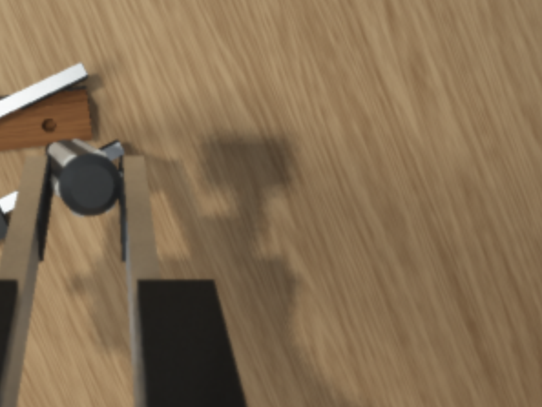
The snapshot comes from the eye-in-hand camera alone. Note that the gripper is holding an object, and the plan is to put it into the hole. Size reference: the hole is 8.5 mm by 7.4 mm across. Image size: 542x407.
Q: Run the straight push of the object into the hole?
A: Not yet. Tilt the object's tail end 6° to the left and 15° further from the camera, pivoting on its leading end. Turn it 6° anticlockwise, as seen from its tail end. Move the object 3 mm to the left and 1 mm further from the camera. Then push it straight in.
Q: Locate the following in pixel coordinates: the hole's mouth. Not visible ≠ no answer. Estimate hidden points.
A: x=49, y=125
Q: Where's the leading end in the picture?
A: x=52, y=150
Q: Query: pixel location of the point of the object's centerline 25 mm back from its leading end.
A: x=58, y=155
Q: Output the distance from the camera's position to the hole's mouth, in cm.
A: 33.0 cm
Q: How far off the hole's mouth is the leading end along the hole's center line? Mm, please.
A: Unclear from this far: probably 17 to 51 mm. A closer look would settle it.
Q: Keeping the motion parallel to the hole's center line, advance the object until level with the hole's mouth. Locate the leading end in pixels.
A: x=54, y=125
